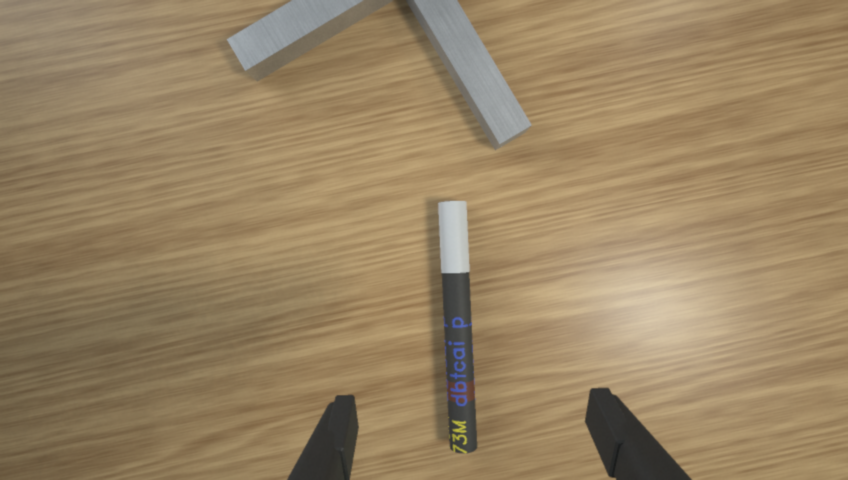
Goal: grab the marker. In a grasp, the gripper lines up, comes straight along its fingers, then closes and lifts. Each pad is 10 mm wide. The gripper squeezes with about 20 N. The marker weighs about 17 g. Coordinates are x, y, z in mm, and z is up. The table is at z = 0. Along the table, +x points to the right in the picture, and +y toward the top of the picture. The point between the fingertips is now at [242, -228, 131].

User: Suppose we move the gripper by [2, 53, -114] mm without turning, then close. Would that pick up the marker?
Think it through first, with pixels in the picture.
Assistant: Open fingertips: [397, 233] and [513, 229]
Their height above the table: 17 mm
Way in: clear.
The fingers overlap it by 2 mm from their tips.
They meet a corner or a slope.
That's too steep for friction to hold.
Answer: No.

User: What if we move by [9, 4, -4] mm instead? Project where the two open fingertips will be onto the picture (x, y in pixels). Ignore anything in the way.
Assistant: [390, 392] and [612, 386]

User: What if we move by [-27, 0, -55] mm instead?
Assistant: [316, 357] and [471, 352]
